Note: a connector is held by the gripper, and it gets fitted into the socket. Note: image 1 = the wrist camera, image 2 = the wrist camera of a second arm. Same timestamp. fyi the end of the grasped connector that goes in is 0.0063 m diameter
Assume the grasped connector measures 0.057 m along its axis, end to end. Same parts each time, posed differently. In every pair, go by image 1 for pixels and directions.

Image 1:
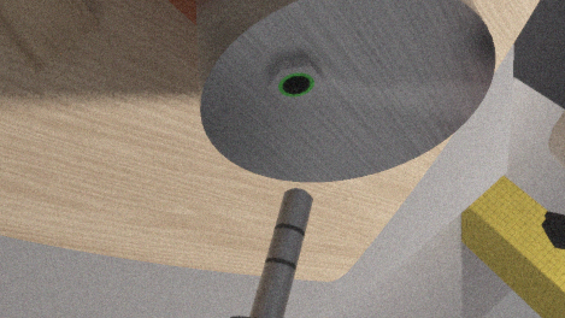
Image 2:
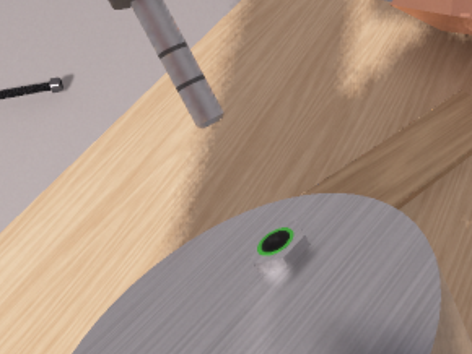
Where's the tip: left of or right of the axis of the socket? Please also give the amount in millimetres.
3.8 mm left
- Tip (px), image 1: (299, 193)
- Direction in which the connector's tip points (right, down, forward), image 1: [0.28, -0.76, 0.58]
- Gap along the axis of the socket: 30.5 mm

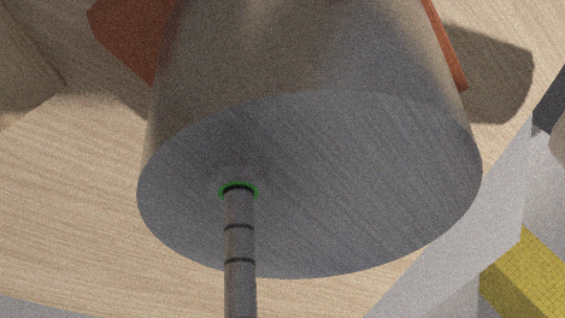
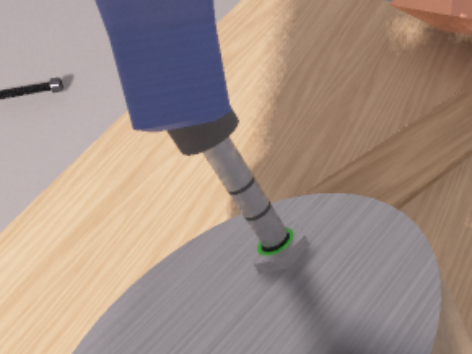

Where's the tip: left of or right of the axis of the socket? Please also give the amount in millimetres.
0.0 mm
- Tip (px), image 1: (238, 193)
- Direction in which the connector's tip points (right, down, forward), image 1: [-0.01, -0.76, 0.65]
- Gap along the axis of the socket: 0.2 mm

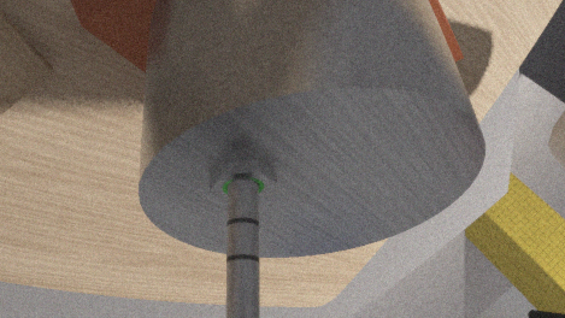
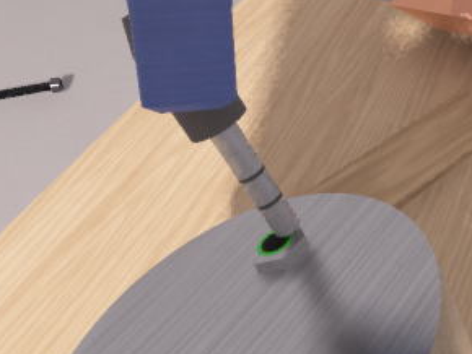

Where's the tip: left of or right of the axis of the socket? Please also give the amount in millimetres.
0.0 mm
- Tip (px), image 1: (243, 182)
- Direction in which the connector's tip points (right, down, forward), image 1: [0.01, -0.84, 0.54]
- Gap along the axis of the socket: 0.8 mm
